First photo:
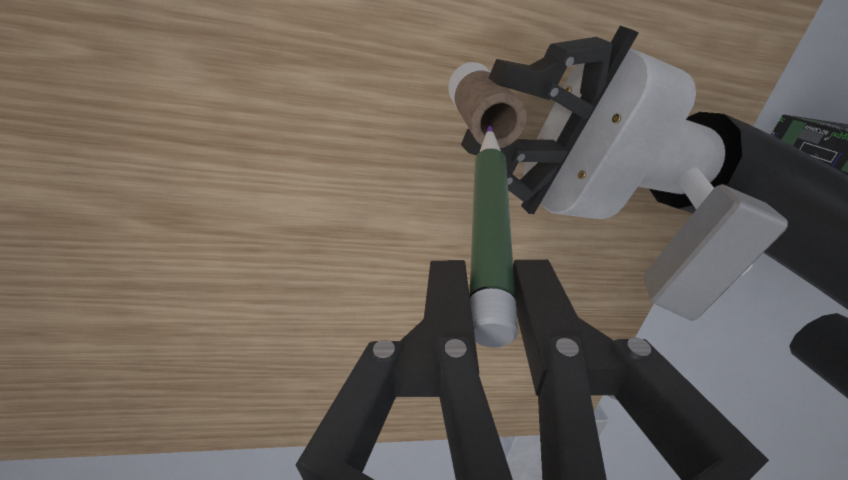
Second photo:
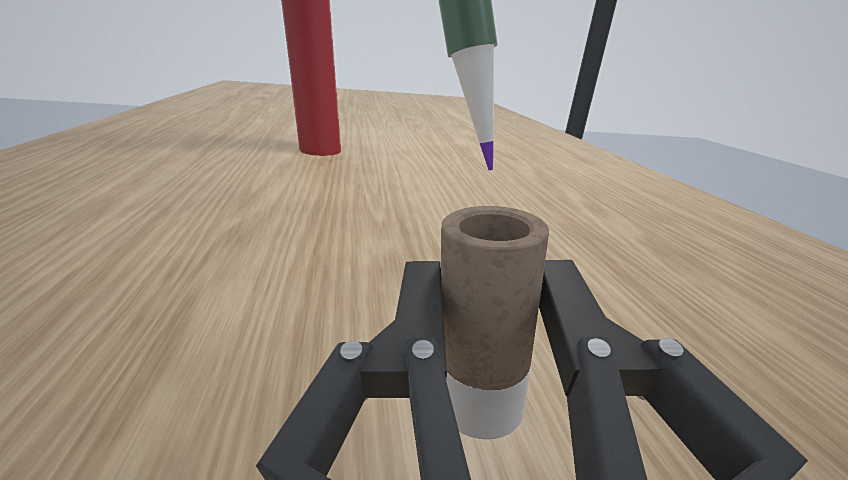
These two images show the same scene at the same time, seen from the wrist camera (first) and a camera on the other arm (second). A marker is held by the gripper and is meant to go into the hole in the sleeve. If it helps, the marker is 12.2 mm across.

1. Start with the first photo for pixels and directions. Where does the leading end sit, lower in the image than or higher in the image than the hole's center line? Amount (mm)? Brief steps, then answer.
Leading end at [489, 127], hole at [499, 122]
Gap along the axis ≈ 11.7 mm
Pushed straight in, it lands at [483, 118]
Its miss has a component of 5.0 px toward the top of the picture
Scale that way ≈ 2.09 px/mm
Offset = 5.0 / 2.09 = 2.4 mm
=> 2.4 mm higher
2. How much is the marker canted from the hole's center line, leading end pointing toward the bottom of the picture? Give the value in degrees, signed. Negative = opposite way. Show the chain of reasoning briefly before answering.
Leading end at [489, 127]
50 mm back along its center line: [490, 193]
If it were straight, that would be at [527, 179]
The difference has a component of 14.4 px toward the bottom of the picture
At about 2.56 px/mm, that's 14.4 / 2.56 = 5.6 mm
Its tail end leans asin(5.6 / 50) = 6° that way, so its leading end points toward the top of the picture
=> -6
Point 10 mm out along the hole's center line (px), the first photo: [505, 130]
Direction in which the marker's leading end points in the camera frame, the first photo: [0.12, -0.67, 0.73]
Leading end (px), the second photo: [490, 170]
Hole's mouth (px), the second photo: [494, 224]
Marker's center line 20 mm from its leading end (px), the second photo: [478, 90]
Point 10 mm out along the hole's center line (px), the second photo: [497, 186]
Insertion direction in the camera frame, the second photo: [0.01, 0.90, 0.43]
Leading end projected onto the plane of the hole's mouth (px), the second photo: [488, 212]
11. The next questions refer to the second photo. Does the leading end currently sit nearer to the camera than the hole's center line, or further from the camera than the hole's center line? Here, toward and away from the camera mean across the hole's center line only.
Further
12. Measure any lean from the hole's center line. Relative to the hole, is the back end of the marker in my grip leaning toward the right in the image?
No
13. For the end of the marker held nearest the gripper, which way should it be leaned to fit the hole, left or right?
right
